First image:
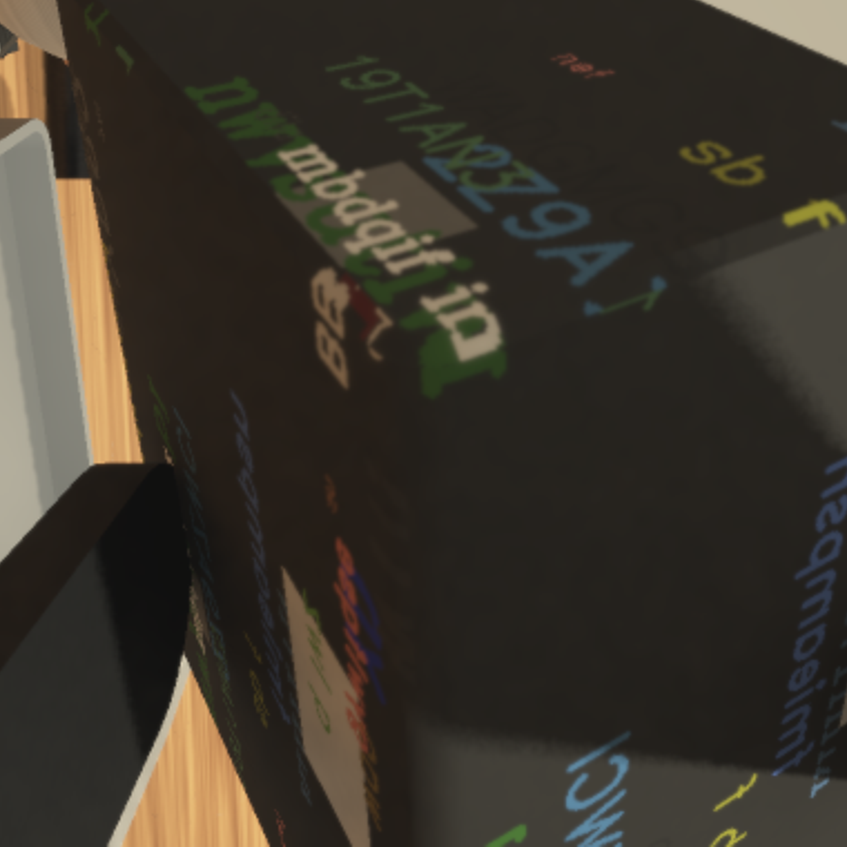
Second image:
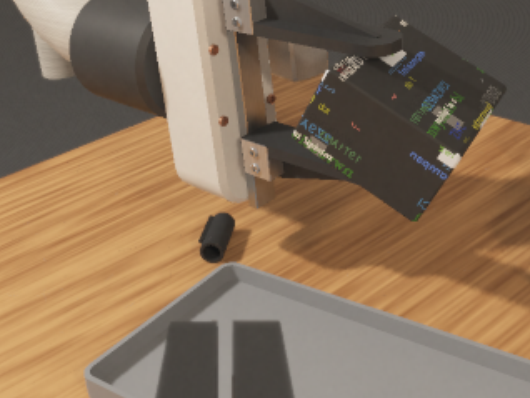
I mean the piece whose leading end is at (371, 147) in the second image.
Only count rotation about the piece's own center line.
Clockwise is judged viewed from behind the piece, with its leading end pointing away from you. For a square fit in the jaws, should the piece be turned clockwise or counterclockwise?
clockwise
